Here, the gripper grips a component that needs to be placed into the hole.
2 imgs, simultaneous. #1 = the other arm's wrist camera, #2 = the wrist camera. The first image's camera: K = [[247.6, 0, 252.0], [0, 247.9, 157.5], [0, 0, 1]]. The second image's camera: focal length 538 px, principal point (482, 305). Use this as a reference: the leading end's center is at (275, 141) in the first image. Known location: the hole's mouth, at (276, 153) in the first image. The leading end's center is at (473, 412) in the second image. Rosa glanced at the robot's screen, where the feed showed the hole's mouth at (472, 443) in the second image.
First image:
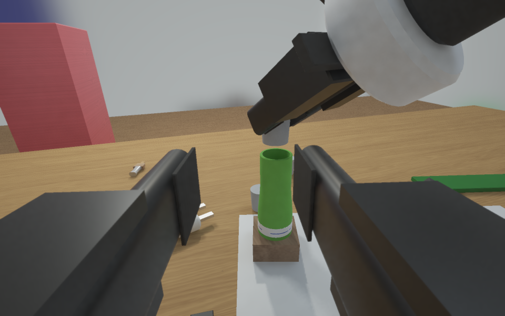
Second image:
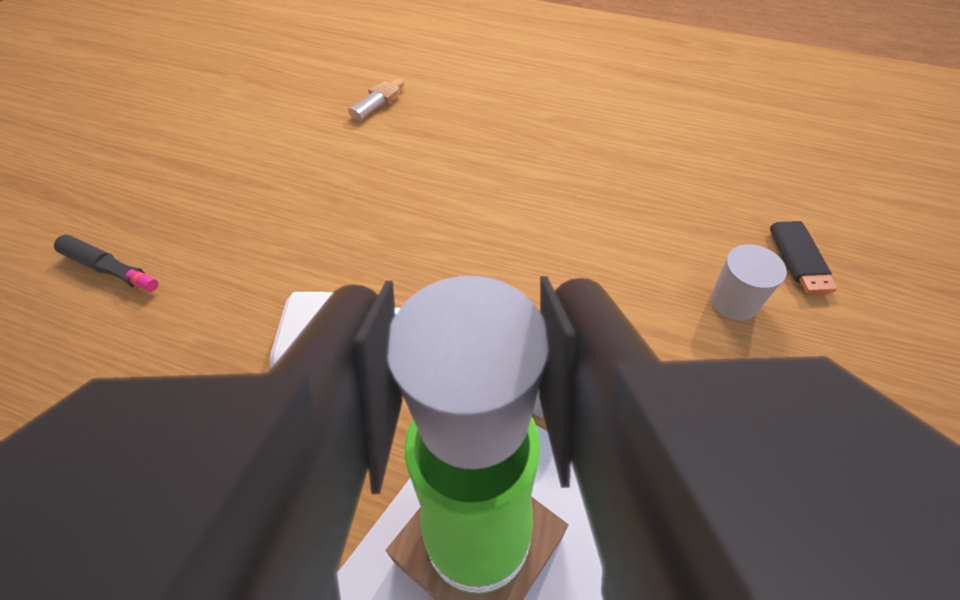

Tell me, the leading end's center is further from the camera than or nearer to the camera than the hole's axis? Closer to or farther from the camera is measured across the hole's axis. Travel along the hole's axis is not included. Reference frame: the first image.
further

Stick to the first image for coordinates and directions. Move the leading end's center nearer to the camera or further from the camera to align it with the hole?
nearer
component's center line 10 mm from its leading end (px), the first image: (275, 130)
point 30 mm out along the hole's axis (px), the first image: (276, 120)
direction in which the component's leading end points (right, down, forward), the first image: [0.03, 0.91, 0.41]
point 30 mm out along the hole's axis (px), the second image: (467, 374)
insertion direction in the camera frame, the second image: [0.01, 0.59, 0.81]
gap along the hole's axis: 10.7 mm
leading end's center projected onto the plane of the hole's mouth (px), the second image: (474, 434)
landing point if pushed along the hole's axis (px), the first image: (275, 153)
